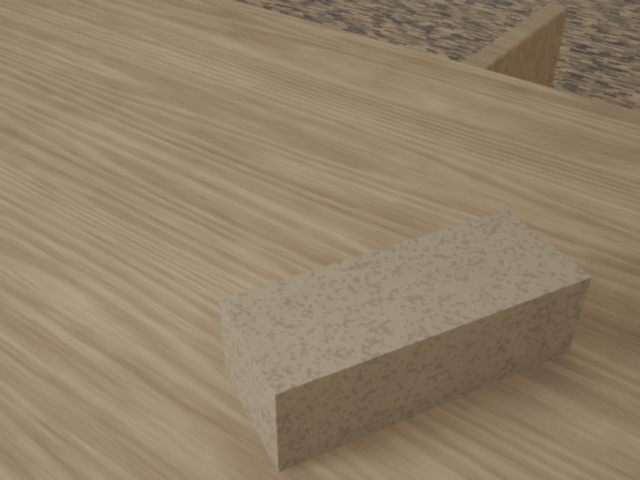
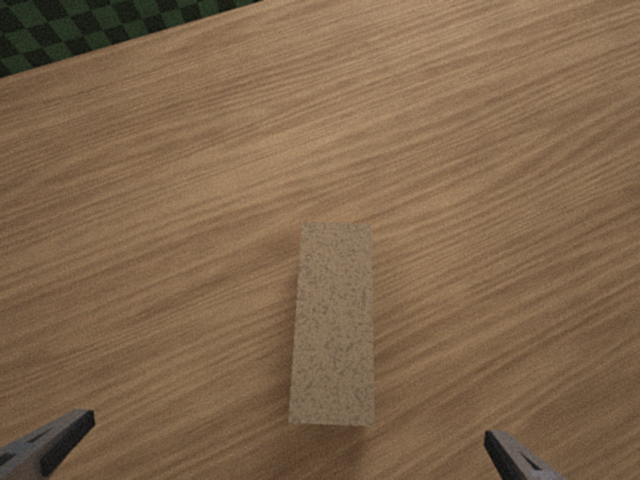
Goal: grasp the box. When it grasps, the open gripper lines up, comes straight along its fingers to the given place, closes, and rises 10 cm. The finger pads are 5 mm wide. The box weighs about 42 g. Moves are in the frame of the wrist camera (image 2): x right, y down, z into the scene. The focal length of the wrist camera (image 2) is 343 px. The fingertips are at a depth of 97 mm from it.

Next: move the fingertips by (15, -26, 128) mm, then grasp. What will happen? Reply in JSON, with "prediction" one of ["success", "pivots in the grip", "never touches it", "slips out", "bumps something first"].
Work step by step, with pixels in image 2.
Open fingertips: (244, 276) and (412, 283)
Their height above the table: 11 mm
Way in: clear.
The fingers overlap it by 30 mm from their tips.
Width at the pads: 43 mm
Once gripped, the pads press on it head-on.
Weight: about 42 g
Center of mass: (333, 317)
The pads can hold that.
Answer: {"prediction": "success"}

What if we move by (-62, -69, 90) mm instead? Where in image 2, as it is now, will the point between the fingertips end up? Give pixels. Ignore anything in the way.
(188, 209)

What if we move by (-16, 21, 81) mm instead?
(271, 382)
